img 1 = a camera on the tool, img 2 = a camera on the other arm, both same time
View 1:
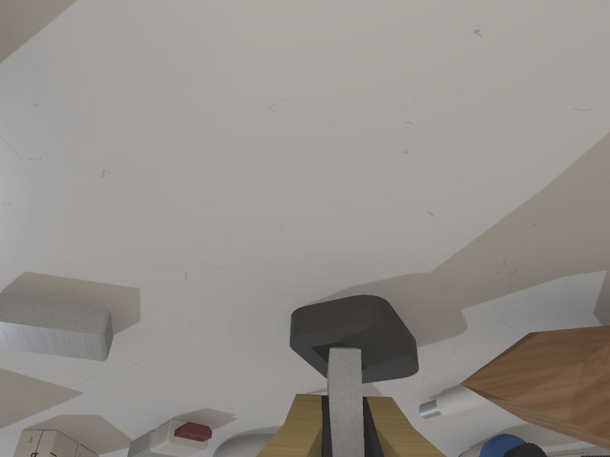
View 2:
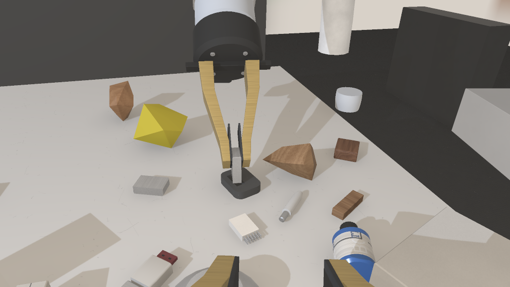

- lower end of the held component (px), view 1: (343, 360)
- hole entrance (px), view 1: (340, 358)
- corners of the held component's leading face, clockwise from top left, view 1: (332, 347), (357, 347), (352, 372), (329, 372)
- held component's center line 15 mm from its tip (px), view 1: (343, 413)
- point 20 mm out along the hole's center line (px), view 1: (341, 430)
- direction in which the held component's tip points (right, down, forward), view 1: [0.04, -0.79, 0.61]
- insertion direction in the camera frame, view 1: [0.03, -0.79, 0.61]
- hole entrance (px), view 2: (235, 179)
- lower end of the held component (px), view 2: (236, 177)
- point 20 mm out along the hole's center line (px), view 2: (235, 162)
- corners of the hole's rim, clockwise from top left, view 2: (226, 176), (234, 173), (245, 183), (236, 186)
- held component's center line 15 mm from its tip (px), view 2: (236, 165)
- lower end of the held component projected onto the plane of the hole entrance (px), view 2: (236, 178)
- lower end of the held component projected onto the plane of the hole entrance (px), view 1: (343, 356)

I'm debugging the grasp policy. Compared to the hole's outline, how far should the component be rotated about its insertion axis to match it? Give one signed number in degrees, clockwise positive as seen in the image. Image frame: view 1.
-26°

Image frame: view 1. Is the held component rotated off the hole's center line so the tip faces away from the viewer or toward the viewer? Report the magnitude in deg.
0 degrees

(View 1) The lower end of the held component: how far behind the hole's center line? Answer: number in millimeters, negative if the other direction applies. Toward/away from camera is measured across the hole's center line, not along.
-1.0
